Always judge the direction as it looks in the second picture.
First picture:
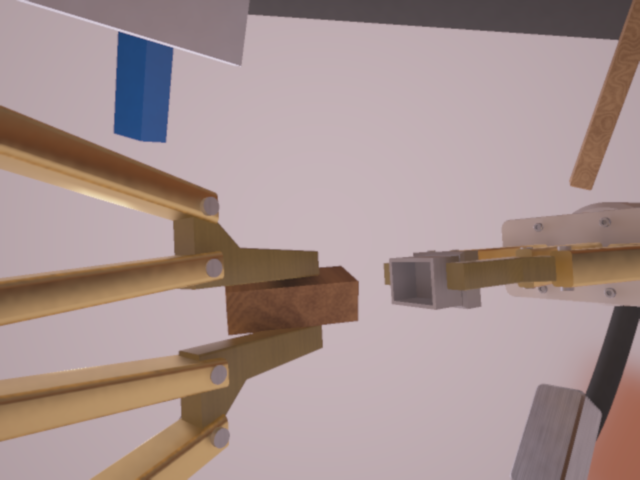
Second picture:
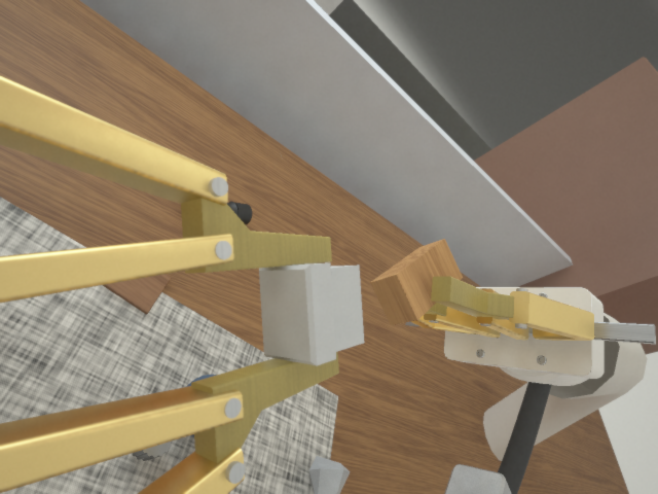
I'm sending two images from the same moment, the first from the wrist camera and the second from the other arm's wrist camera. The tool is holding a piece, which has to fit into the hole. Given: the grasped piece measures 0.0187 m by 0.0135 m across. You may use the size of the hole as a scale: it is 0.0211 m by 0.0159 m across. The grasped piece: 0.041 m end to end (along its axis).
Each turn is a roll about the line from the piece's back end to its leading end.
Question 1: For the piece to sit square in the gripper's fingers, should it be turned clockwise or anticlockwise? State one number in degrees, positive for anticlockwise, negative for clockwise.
-13.7
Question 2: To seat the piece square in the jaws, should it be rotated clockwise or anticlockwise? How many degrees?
Clockwise, 13.7°
